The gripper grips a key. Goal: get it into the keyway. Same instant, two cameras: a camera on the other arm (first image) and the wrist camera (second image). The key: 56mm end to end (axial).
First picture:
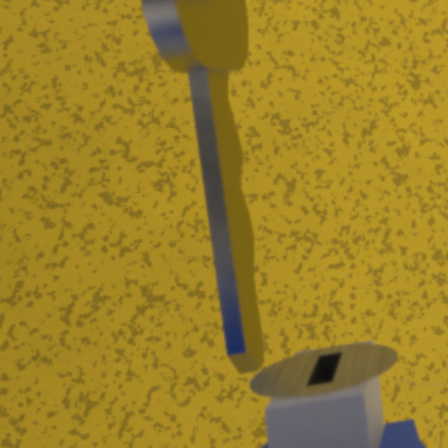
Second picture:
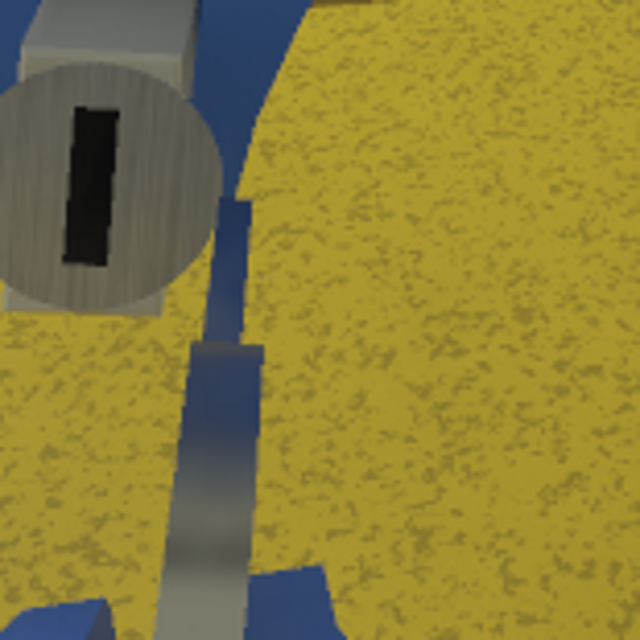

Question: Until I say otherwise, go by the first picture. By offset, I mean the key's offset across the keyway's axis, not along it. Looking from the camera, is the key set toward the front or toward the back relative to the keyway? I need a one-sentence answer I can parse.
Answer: It is set toward the back.

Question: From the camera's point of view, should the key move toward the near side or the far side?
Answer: Toward the near side.

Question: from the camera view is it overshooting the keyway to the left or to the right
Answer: to the left

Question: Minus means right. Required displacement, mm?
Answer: -7.1 mm

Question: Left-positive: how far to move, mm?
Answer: -7.1 mm

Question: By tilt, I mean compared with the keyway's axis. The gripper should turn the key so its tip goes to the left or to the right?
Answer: So the tip goes to the left.

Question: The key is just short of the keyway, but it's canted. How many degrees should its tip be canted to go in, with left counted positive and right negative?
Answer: +2°

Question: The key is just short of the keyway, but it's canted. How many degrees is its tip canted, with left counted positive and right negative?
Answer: -2°

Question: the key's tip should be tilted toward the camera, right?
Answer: yes
